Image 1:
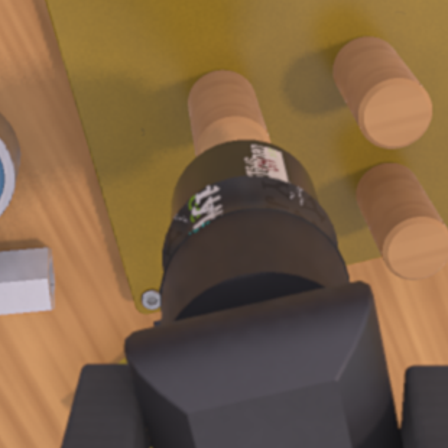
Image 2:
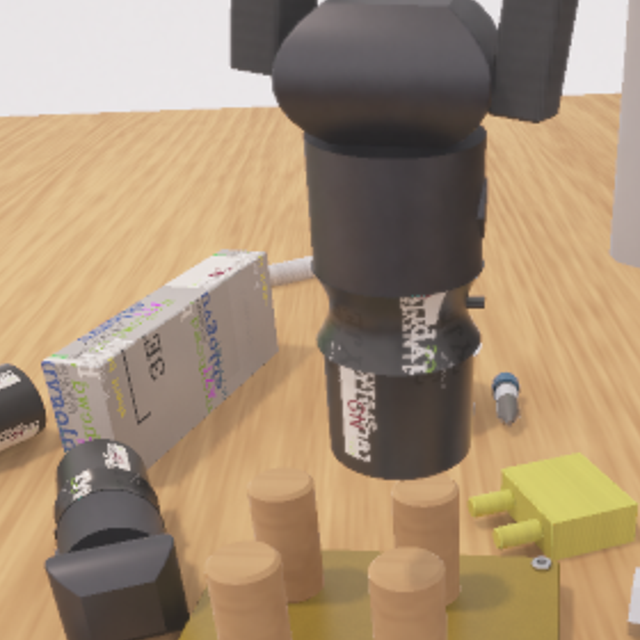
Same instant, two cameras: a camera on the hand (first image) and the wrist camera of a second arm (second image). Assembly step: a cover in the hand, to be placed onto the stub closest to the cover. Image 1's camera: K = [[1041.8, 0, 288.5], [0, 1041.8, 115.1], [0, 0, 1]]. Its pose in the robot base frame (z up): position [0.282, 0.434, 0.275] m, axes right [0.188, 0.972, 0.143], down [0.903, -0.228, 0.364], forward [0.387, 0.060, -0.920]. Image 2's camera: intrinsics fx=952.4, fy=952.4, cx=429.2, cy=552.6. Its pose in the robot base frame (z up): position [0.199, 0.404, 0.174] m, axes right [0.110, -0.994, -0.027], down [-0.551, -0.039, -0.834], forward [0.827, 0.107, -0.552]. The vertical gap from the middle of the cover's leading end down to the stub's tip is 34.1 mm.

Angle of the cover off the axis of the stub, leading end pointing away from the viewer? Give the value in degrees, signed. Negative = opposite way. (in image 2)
5
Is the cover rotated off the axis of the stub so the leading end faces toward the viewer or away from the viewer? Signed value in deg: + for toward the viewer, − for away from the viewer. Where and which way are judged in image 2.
-5
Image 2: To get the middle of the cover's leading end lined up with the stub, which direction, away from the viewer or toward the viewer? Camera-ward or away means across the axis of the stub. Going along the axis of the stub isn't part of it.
away
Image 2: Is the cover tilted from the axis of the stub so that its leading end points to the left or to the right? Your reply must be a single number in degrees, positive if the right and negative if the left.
-1
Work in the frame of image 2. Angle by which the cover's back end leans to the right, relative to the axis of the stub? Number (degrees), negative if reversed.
1
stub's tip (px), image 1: (234, 153)
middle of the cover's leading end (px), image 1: (244, 207)
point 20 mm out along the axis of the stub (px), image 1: (242, 189)
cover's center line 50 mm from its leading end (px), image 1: (259, 325)
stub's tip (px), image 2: (406, 565)
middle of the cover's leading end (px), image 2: (400, 441)
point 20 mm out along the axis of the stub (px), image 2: (403, 492)
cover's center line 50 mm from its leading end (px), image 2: (396, 207)
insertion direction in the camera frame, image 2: [0.03, 0.83, 0.55]
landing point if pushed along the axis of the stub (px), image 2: (407, 572)
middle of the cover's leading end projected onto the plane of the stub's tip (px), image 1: (229, 143)
